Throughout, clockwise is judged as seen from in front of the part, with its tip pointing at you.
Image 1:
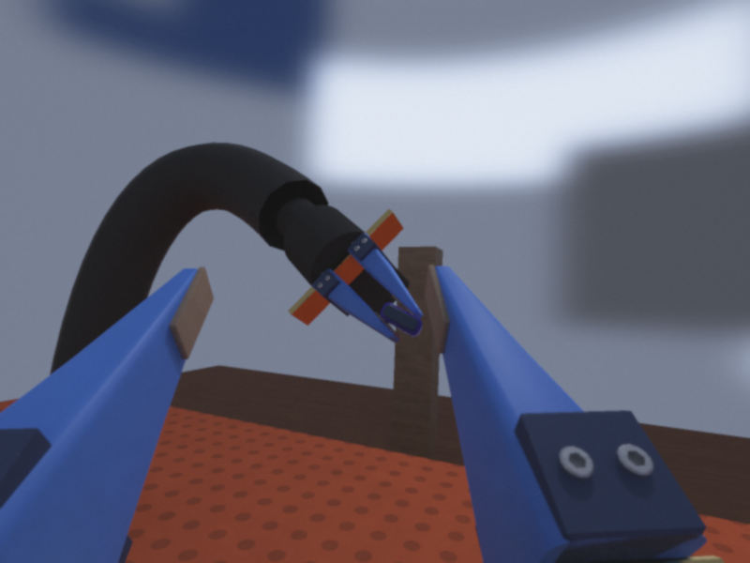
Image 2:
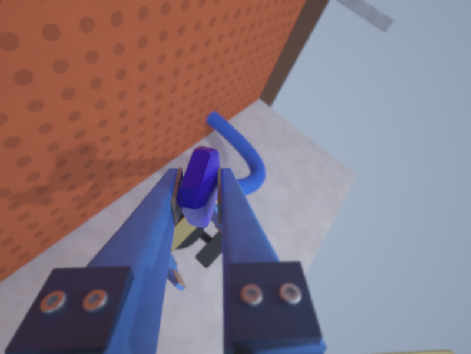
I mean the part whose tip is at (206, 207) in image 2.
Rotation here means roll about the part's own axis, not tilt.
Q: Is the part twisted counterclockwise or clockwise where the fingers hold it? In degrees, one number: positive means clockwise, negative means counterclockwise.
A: -15
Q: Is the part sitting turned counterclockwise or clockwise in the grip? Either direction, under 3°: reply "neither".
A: Counterclockwise
